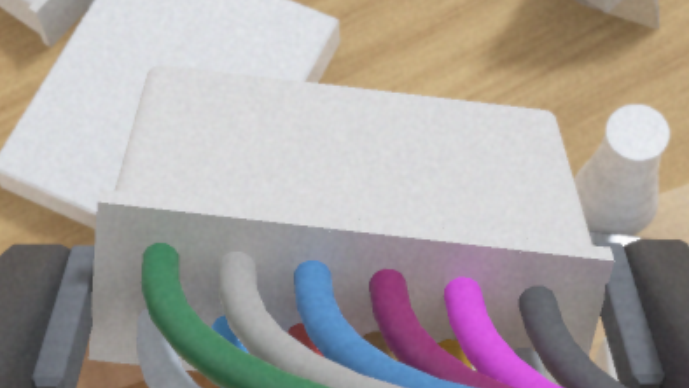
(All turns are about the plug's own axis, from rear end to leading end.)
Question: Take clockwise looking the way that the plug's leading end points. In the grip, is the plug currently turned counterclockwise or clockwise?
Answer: Clockwise
